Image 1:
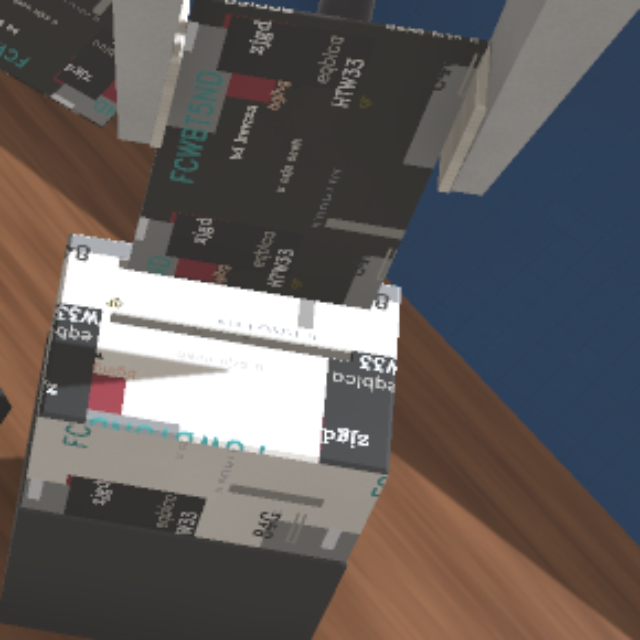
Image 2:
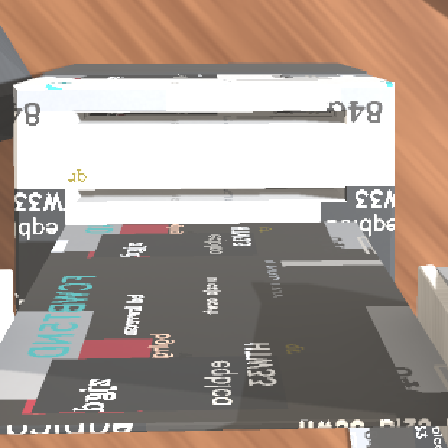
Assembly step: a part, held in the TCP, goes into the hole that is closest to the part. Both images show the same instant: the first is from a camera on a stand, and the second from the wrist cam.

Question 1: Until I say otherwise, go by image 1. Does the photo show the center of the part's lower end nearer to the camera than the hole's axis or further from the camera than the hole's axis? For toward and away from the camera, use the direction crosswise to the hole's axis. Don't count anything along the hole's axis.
nearer

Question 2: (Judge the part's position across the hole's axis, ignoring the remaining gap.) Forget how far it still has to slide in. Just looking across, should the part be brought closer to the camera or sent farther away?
farther away

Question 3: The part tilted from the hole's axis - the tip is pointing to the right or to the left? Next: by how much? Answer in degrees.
0.7 deg left

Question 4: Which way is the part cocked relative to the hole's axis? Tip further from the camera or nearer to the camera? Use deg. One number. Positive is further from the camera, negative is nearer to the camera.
2.4

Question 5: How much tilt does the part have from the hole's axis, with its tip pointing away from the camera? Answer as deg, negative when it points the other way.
2.4

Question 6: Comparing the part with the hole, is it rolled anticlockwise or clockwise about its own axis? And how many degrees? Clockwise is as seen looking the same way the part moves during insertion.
0.0 deg
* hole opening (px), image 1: (230,336)
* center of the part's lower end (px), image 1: (248,288)
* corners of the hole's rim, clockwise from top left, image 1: (111,312), (351,351), (350,360), (110,321)
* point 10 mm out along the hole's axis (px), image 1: (238,310)
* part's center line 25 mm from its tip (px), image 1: (271,220)
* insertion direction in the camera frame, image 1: [-0.03, 0.48, 0.88]
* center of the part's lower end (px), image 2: (212,225)
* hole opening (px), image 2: (210,195)
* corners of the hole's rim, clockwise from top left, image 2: (75,190), (344,187), (344,200), (75,202)
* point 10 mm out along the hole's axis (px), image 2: (210,203)
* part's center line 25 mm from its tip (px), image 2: (213,262)
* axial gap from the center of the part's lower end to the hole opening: 21 mm
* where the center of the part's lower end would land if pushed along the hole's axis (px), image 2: (211,205)
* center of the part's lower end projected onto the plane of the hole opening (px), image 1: (230,343)
